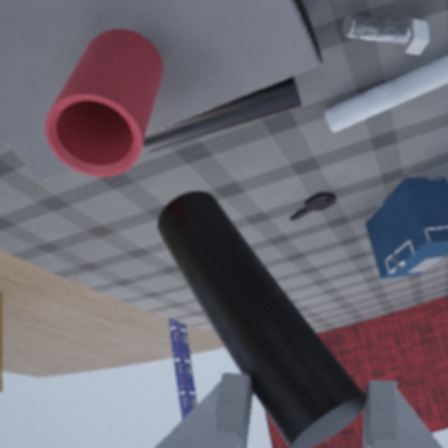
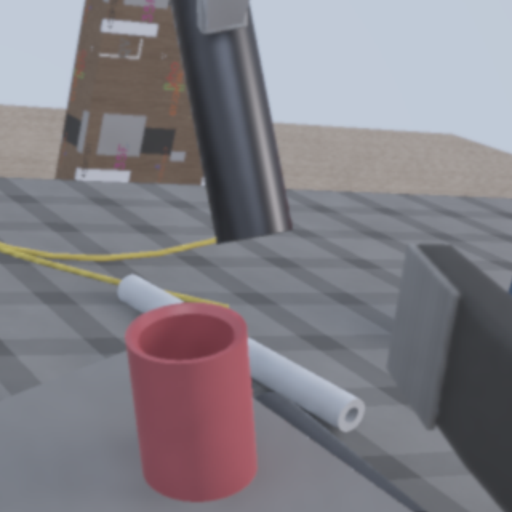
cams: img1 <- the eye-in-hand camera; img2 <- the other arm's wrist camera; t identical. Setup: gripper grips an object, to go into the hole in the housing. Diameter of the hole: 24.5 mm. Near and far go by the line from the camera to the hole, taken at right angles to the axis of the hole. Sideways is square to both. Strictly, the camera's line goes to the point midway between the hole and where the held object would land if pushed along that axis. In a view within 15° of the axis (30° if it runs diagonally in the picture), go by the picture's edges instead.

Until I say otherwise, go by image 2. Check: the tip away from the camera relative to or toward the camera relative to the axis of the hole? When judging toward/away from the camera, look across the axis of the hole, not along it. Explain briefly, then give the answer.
Image 2: tip at (254,237), hole at (185,331)
Image 1: tip at (188,218), hole at (92,138)
Let g be the gap along the axis, d the offset away from image 2's camera, and s the offset to the right in image 2
s ≈ 19.8 mm
In image 2 it looks 23.8 mm out along the axis: 0.86 g + 0.51 d - 0.02 s = 23.8
In image 1 it looks 36.1 mm across the axis (right is positive): 0.93 d + 0.37 s = 36.1
Solving: g = 9.8 mm, d = 30.9 mm
=> Away

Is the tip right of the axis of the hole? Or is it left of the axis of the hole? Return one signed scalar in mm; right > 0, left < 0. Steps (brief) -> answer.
Tip at (254,237), hole at (185,331)
Gap along the axis ≈ 9.8 mm
Pushed straight in, it lands at (256,269)
Its miss has a component of 76.4 px right
Scale that way ≈ 3.86 px/mm
Offset = 76.4 / 3.86 = 19.8 mm
=> 19.8

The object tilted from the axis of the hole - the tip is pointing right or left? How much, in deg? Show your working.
Tip at (254,237)
50 mm back along its center line: (220,57)
If it were straight, that would be at (242,60)
The difference has a component of 20.1 px left
At about 3.94 px/mm, that's 20.1 / 3.94 = 5.1 mm
Its rear end leans asin(5.1 / 50) = 6° that way, so its tip points right
=> Right, 6 degrees

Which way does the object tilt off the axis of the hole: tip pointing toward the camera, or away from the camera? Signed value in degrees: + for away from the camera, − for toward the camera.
-27

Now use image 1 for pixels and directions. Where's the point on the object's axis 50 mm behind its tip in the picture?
(270,342)

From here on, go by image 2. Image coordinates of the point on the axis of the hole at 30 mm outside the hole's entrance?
(174,226)

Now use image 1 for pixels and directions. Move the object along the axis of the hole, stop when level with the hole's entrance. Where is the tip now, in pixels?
(191,195)

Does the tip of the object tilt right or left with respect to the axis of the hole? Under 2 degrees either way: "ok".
Left

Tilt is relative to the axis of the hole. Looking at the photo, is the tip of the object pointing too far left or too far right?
It's pointing too far left.

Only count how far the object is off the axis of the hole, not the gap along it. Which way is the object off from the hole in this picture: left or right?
right

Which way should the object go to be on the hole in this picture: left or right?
left
